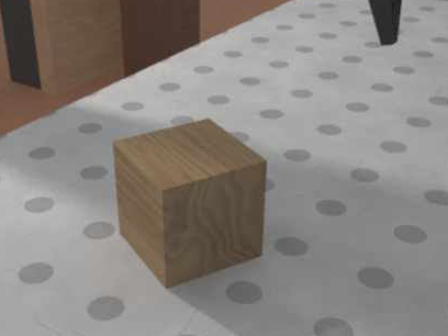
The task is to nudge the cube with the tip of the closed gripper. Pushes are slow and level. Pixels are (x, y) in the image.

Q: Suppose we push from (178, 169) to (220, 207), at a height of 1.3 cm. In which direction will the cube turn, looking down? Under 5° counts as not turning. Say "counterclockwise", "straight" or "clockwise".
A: clockwise
